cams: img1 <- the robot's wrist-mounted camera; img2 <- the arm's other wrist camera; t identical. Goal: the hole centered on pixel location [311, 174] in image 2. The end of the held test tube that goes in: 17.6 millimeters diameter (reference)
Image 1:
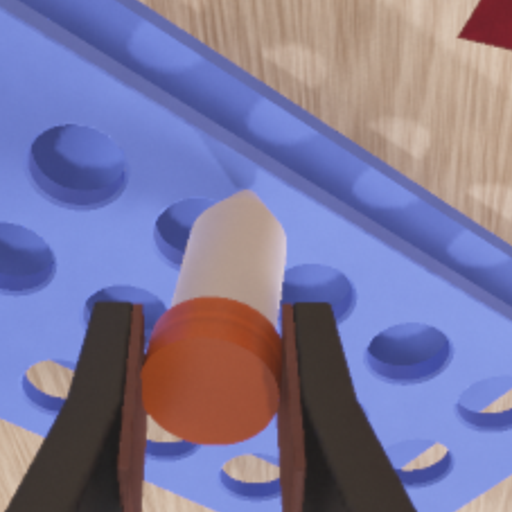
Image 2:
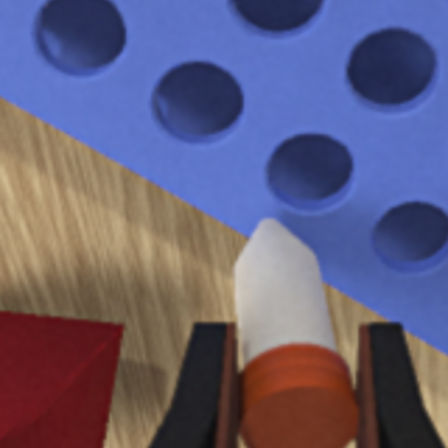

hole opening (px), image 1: (199, 237)
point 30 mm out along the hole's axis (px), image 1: (193, 343)
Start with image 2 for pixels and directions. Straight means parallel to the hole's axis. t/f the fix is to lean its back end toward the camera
true
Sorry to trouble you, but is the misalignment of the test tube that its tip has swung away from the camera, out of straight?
No
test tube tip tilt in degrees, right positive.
-6
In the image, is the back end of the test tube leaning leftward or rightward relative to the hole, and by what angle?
Rightward, 6°
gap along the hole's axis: 2 mm
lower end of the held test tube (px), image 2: (268, 225)
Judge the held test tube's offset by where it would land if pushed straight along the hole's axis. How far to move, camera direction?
11 mm toward the camera.
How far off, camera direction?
11 mm too far from the camera.
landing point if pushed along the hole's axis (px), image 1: (246, 193)
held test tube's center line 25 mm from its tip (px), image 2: (280, 301)
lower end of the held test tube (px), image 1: (246, 199)
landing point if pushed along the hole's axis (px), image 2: (268, 221)
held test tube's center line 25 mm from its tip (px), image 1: (232, 272)
